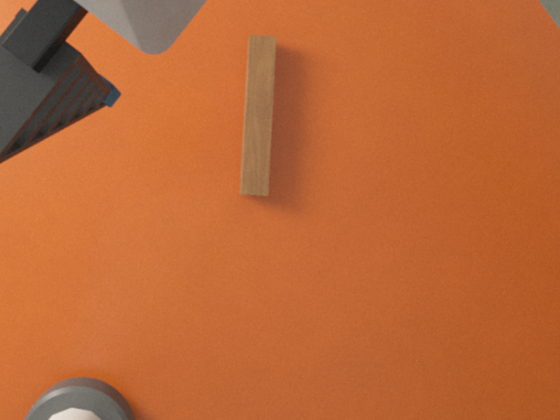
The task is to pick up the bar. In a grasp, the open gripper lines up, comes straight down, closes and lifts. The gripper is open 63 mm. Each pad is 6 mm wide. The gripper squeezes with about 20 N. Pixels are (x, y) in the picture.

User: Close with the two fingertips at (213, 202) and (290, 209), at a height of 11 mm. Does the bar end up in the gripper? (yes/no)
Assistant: no
